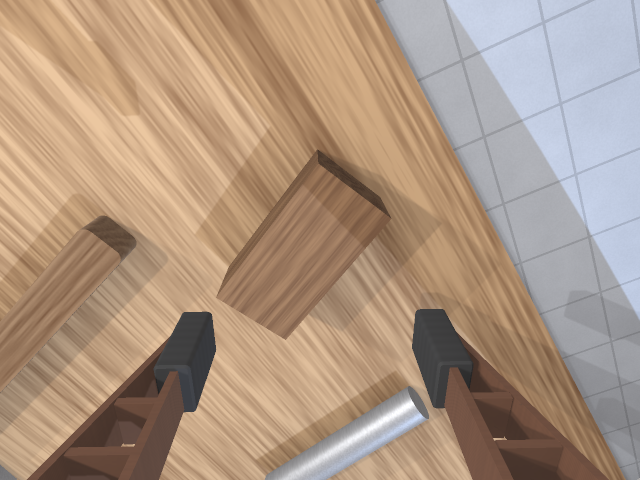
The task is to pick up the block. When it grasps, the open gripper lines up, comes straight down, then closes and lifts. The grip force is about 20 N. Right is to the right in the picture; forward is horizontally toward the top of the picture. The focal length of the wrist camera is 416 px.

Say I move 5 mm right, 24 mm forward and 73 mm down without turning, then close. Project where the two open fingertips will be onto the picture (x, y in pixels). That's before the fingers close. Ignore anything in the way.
[260, 171] and [389, 171]

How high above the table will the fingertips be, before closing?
10 mm

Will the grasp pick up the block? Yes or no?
No

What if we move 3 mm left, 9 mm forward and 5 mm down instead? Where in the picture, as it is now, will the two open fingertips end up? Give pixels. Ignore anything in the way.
[203, 291] and [399, 288]

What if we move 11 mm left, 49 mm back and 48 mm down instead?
[225, 363] and [350, 361]

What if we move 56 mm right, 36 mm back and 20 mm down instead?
[406, 383] and [557, 381]

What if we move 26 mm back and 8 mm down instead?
[229, 390] and [399, 387]
